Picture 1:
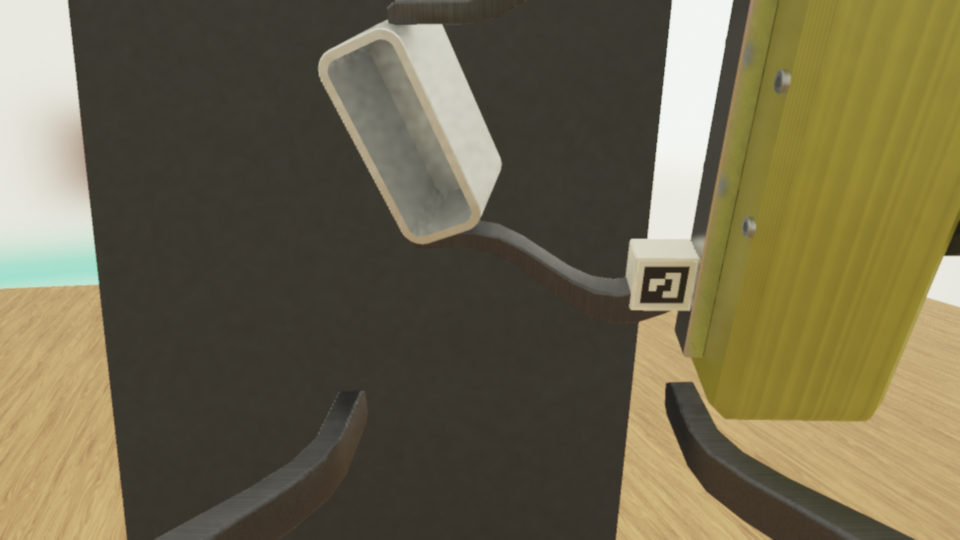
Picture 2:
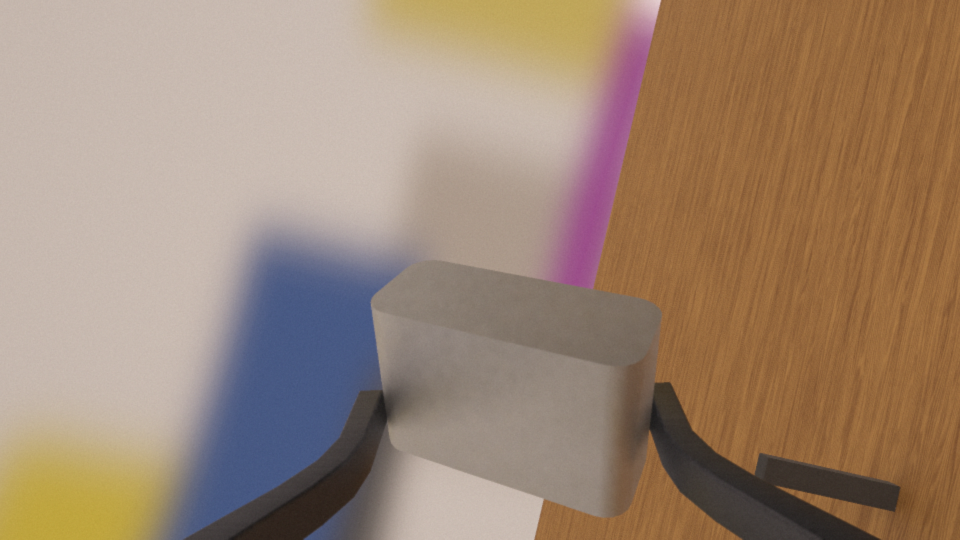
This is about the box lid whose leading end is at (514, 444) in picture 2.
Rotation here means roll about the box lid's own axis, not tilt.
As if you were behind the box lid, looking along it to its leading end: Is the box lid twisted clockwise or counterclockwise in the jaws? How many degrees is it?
23 deg clockwise

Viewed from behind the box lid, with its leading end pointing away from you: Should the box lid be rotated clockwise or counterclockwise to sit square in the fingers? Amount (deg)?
23 deg counterclockwise

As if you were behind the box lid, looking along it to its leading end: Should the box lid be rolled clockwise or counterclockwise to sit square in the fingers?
counterclockwise

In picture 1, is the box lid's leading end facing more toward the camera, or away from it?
toward
